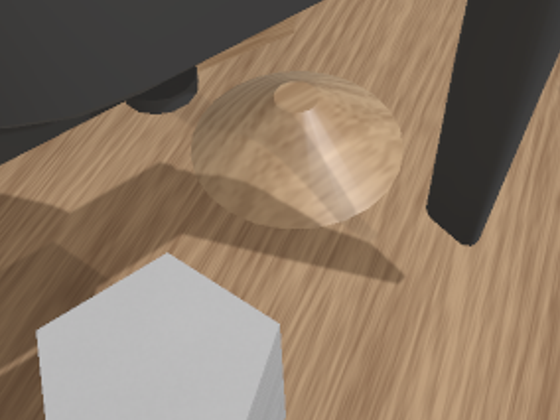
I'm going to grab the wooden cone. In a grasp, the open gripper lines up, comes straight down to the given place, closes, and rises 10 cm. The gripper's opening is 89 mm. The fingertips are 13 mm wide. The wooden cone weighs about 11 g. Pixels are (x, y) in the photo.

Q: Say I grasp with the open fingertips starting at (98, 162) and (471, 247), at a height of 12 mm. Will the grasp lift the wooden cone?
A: No
